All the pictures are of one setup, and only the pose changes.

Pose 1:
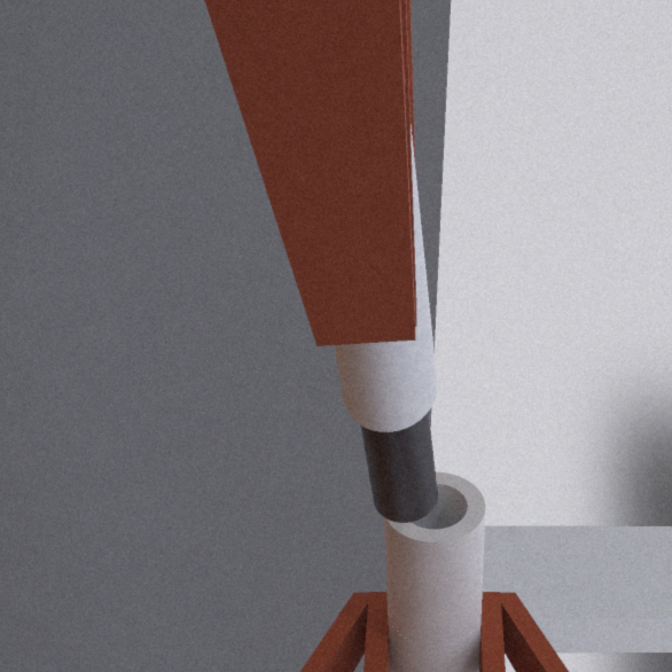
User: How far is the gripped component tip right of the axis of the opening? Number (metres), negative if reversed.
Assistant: -0.0023
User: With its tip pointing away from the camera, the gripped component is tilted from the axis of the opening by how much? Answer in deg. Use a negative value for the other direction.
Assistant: 4

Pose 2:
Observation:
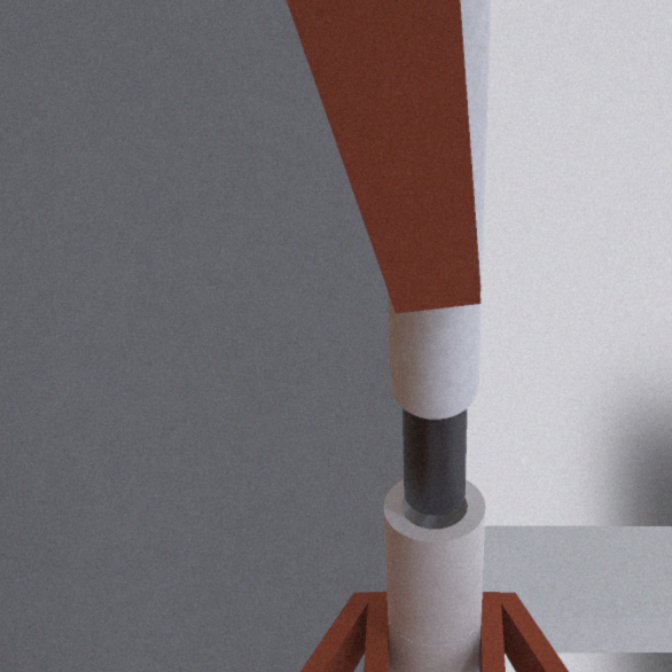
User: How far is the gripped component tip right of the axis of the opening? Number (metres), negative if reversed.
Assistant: 0.0000
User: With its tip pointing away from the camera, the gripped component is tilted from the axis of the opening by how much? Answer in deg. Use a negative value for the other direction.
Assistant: 0

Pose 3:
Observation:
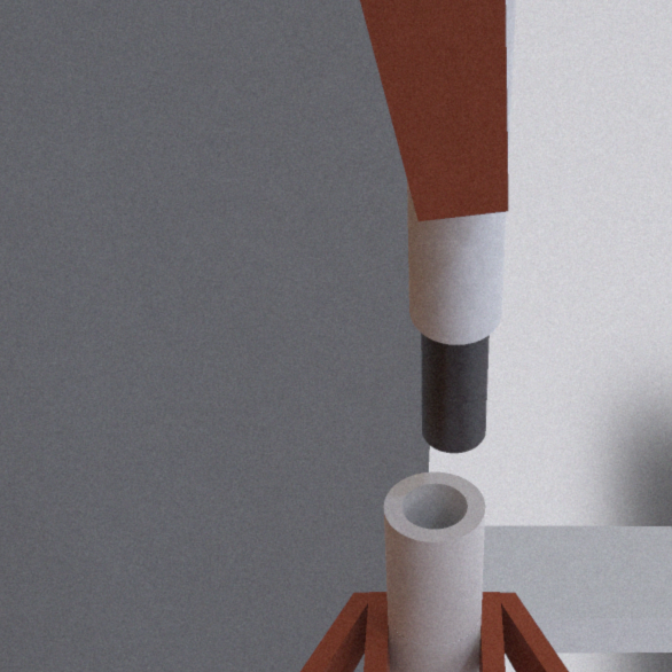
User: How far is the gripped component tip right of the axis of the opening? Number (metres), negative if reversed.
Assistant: 0.0016
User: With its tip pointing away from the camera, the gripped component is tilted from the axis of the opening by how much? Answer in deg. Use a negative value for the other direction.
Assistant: 0

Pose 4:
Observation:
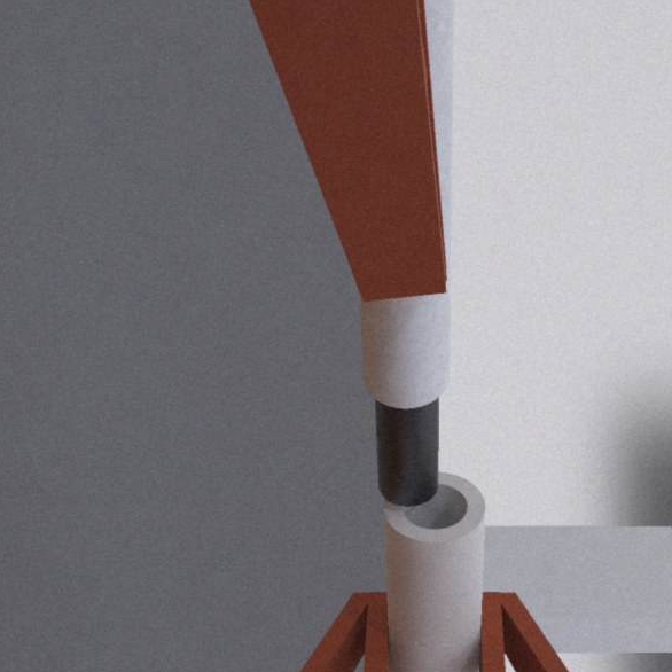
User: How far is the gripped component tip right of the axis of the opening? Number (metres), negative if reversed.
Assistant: -0.0022
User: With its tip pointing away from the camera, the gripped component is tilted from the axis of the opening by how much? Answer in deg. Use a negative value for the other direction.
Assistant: -1

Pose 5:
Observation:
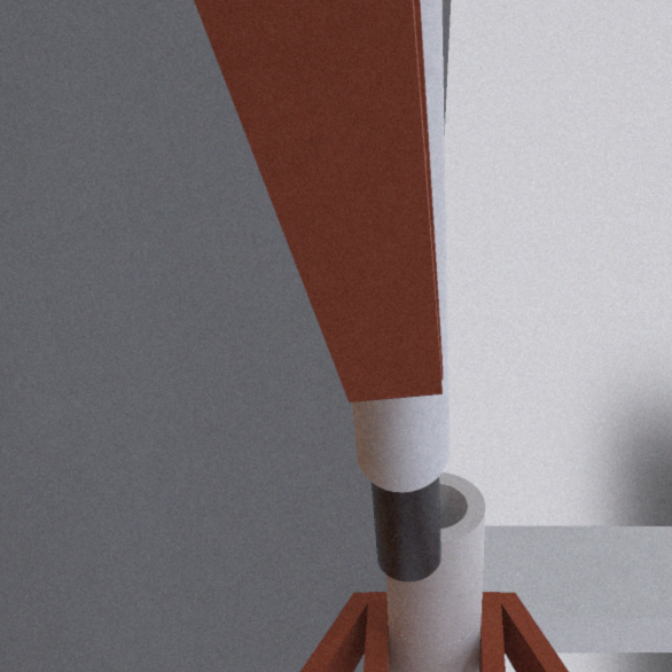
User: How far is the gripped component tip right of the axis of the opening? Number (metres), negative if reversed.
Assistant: -0.0021
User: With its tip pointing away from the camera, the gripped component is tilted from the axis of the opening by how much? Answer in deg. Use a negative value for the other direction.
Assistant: 2

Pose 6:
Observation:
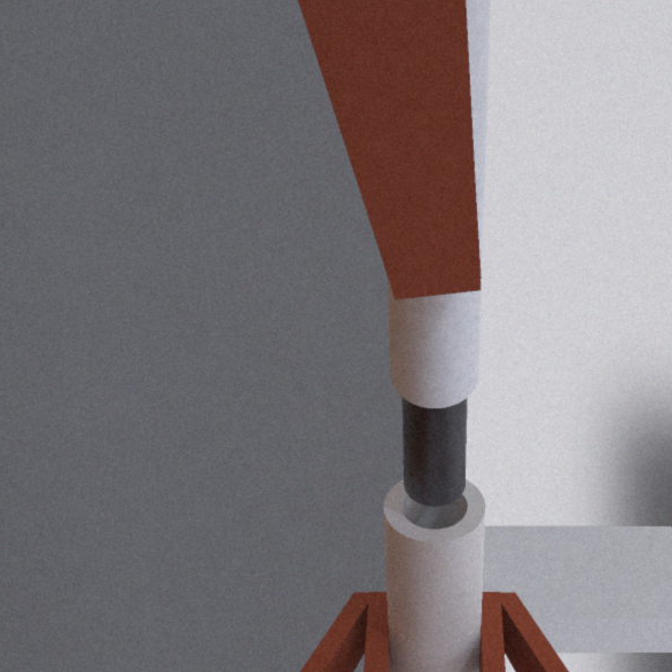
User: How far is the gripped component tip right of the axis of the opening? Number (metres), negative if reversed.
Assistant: 0.0000
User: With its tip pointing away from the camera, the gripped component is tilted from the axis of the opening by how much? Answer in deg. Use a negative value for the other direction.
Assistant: 0

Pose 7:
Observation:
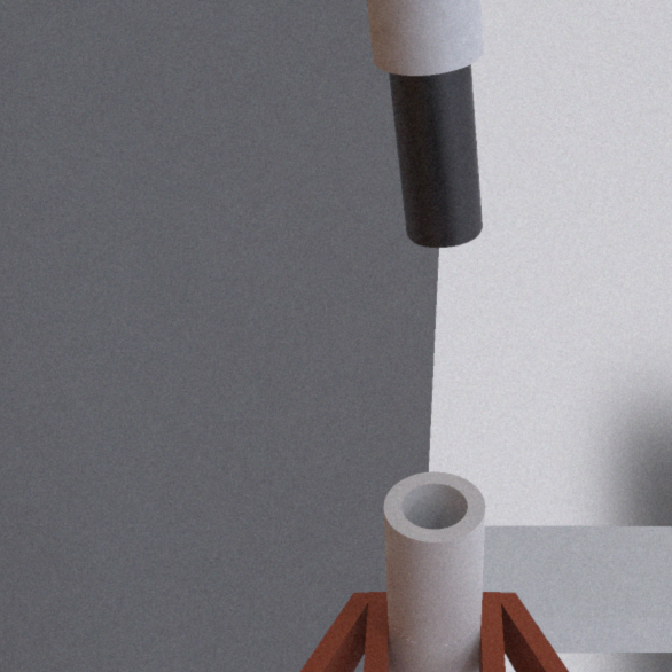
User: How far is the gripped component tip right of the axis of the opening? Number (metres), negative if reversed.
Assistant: 0.0007
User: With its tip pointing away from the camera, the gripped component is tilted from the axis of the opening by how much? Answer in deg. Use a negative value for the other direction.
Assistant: -6

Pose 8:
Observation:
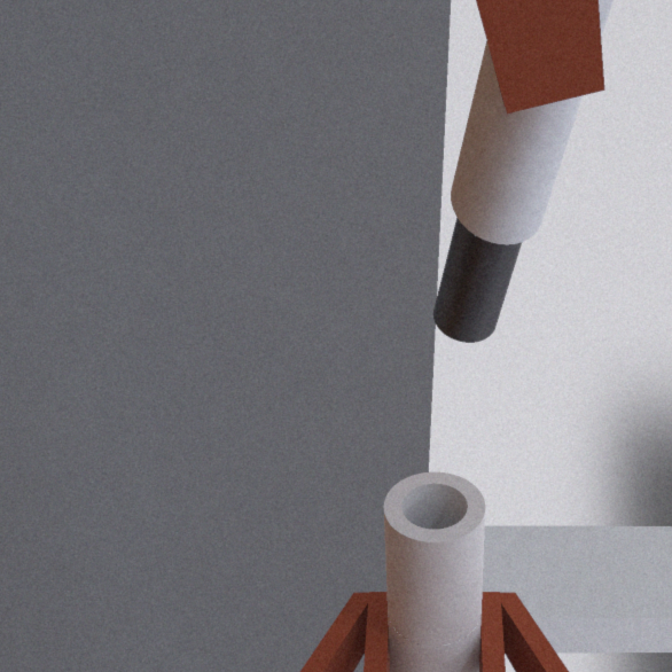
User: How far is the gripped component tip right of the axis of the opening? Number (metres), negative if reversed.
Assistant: 0.0023
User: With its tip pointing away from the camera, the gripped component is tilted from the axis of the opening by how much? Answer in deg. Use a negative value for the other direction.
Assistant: 10
